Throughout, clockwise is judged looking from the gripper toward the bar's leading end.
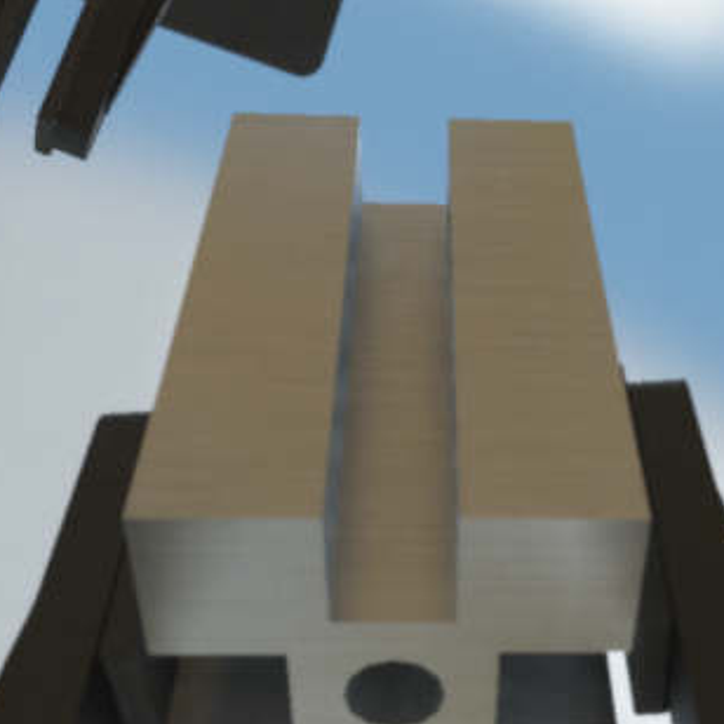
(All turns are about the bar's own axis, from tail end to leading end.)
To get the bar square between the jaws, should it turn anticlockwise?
yes

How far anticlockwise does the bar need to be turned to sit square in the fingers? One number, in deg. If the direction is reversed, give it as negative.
+4.8
